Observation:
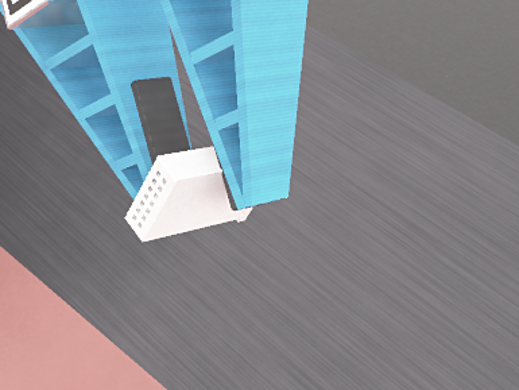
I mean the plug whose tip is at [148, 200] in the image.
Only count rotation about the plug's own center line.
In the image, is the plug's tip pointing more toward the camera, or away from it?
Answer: toward
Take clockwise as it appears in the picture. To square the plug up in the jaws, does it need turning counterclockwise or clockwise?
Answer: clockwise
